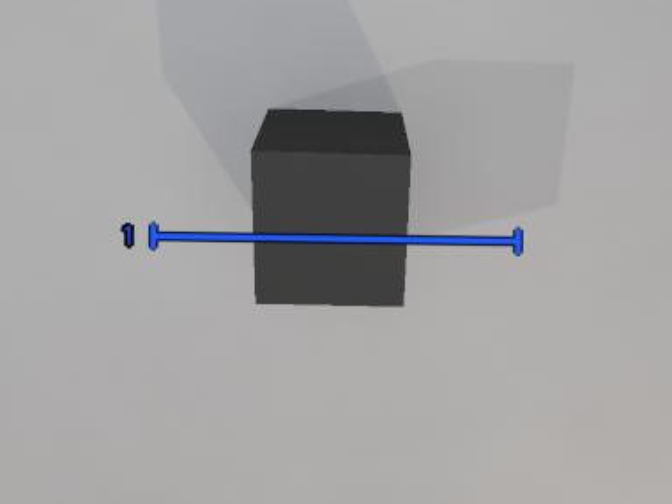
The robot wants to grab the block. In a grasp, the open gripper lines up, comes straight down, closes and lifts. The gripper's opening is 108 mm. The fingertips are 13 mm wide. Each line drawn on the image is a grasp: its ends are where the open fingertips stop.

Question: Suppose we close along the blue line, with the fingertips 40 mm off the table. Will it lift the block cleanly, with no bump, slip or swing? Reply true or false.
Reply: true
